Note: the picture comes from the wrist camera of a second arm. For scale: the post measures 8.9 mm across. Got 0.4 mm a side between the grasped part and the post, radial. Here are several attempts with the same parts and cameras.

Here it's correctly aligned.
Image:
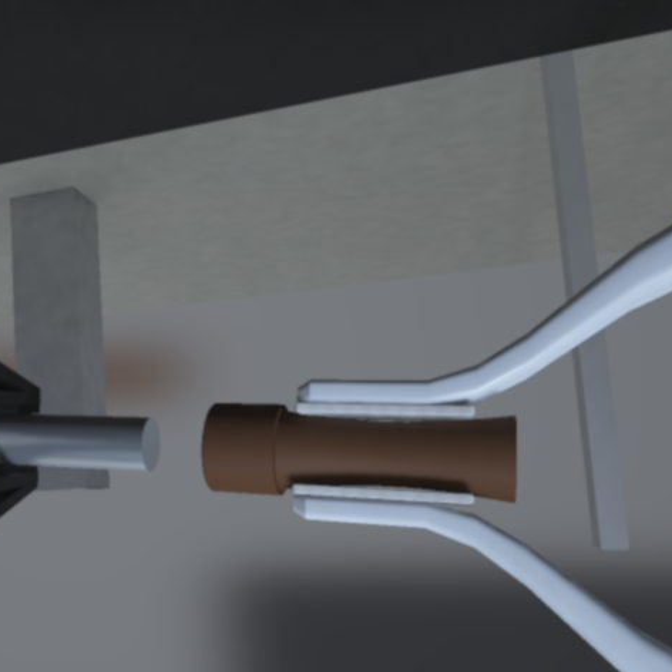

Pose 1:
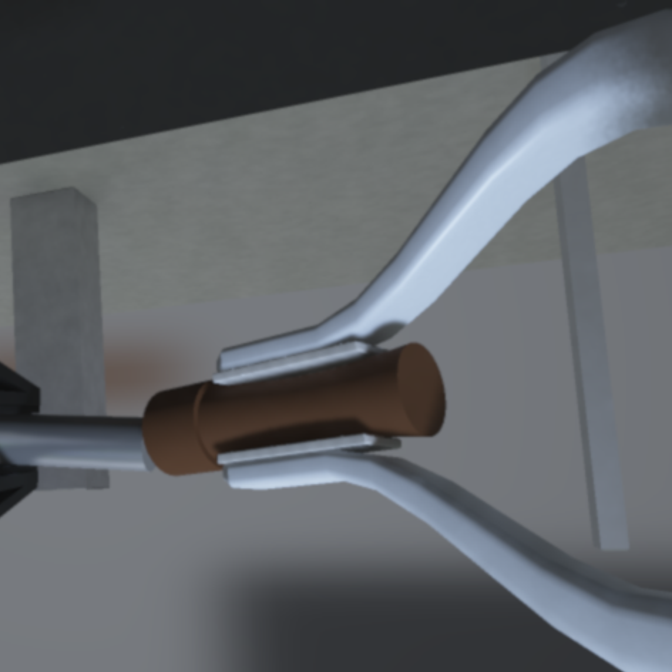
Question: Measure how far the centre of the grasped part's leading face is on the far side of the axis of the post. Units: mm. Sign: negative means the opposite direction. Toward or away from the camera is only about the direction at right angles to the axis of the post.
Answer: -1
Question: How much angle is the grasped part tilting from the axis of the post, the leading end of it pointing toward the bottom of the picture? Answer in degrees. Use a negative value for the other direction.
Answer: 9

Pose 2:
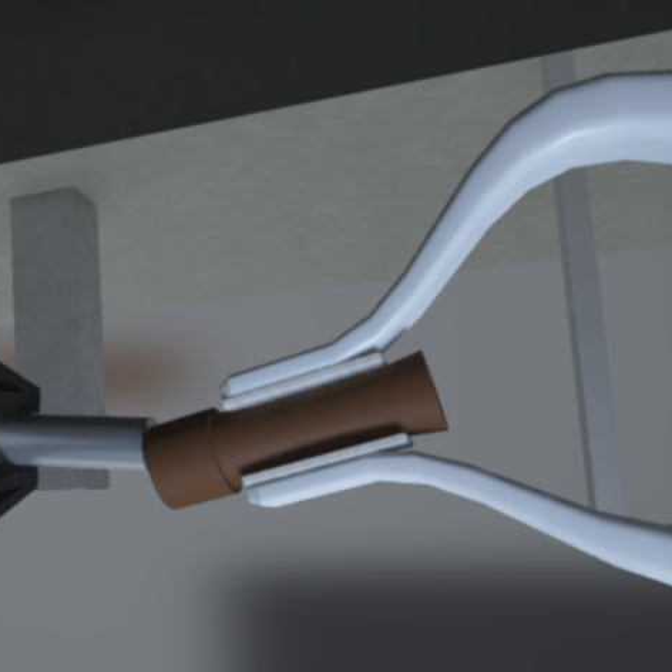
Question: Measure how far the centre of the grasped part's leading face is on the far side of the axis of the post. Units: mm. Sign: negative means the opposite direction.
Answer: 0
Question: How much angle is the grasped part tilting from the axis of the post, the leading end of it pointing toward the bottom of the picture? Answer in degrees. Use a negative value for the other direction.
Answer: 18

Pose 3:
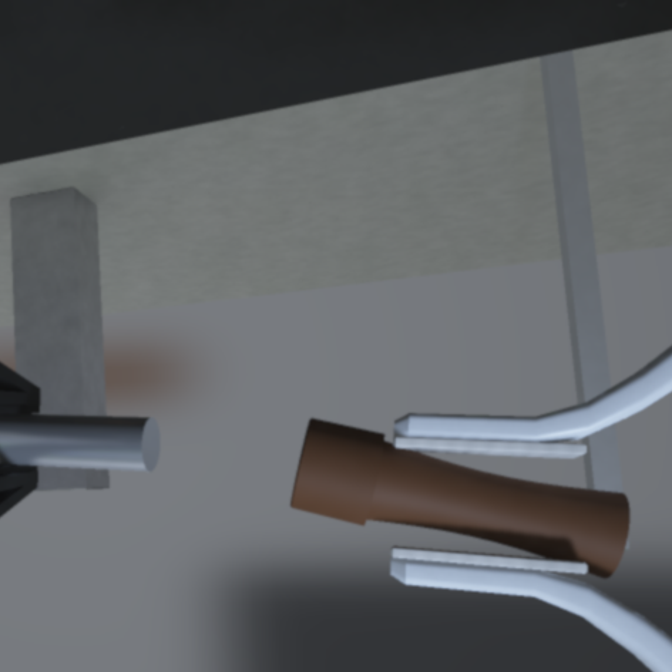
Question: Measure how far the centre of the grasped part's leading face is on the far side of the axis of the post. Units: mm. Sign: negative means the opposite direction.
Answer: 0
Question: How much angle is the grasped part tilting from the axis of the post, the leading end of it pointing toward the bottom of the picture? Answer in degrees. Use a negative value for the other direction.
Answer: -11

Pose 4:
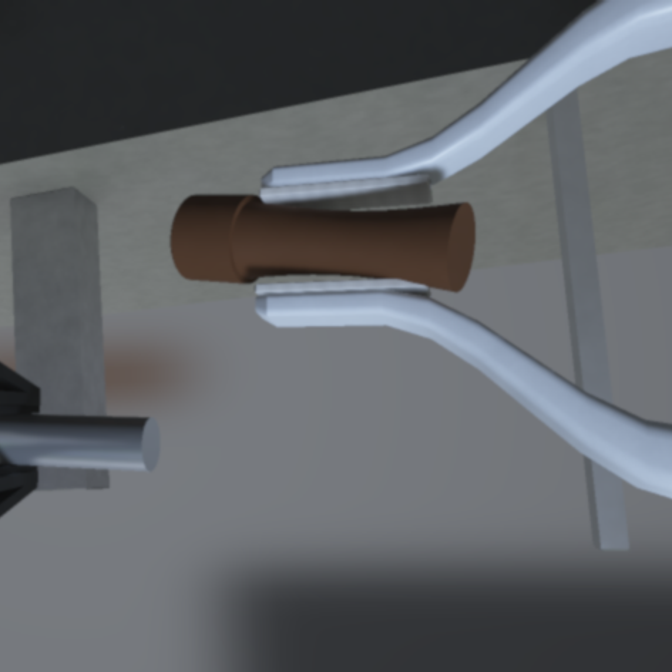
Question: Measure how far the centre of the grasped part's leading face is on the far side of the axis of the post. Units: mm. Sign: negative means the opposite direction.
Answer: 7
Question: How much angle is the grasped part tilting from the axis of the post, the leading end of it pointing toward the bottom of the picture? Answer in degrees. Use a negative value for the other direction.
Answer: -7

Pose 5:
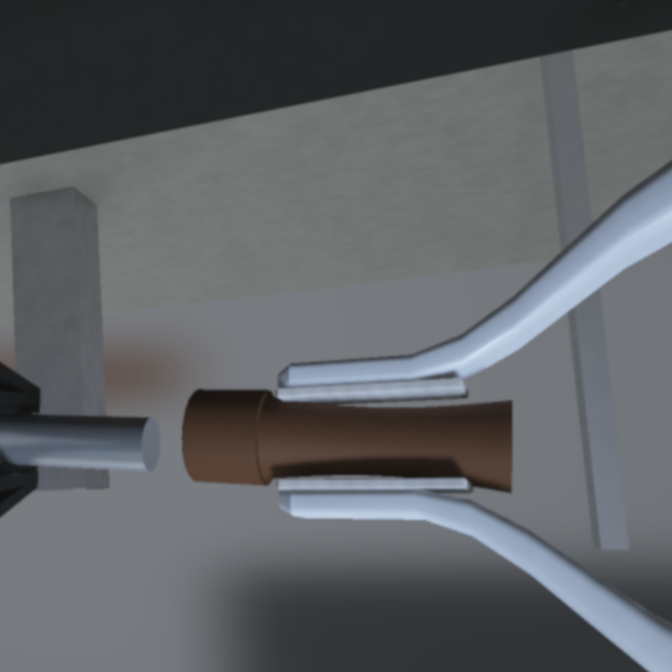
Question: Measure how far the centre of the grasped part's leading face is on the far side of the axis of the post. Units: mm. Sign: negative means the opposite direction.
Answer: -7
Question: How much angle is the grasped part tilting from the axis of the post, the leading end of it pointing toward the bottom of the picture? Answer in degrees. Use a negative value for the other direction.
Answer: 0

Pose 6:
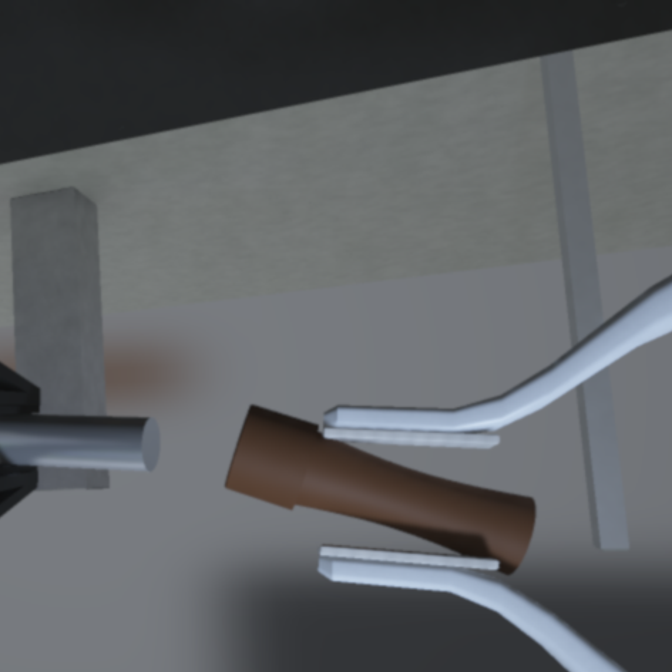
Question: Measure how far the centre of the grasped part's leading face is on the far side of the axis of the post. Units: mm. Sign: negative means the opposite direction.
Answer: 1
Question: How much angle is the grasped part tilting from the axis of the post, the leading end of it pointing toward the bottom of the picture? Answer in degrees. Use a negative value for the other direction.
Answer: -16

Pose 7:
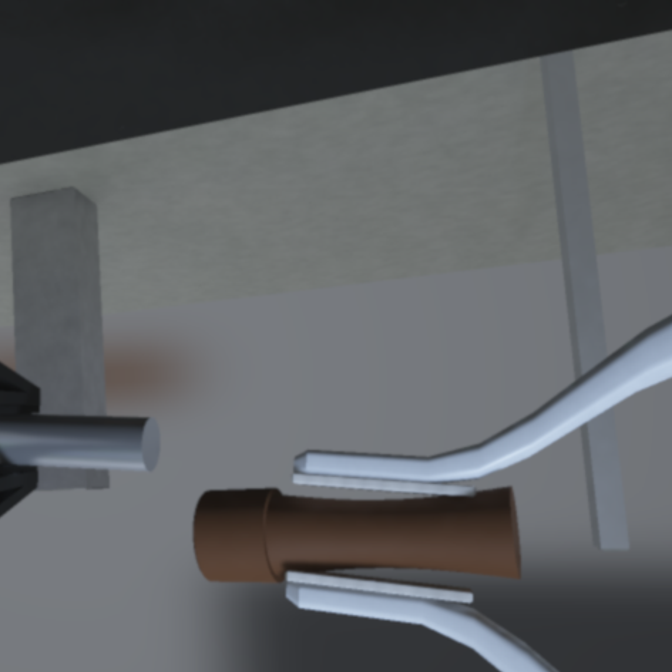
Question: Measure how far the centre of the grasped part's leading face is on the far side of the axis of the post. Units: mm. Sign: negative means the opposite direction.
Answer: -1
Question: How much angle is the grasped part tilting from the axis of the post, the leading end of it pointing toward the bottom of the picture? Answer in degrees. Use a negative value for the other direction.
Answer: 5
